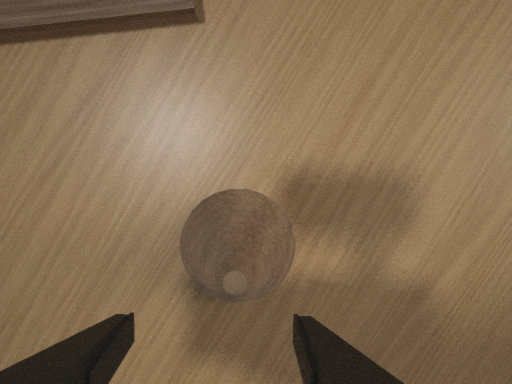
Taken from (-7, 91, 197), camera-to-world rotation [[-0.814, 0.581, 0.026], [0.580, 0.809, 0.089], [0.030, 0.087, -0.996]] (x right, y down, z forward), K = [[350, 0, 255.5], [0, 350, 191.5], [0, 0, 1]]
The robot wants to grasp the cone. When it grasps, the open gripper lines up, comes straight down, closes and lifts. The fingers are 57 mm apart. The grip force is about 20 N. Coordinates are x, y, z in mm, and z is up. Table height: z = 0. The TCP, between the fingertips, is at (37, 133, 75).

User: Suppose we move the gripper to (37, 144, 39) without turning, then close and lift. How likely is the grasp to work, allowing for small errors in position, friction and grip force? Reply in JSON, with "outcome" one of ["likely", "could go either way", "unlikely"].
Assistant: {"outcome": "unlikely"}
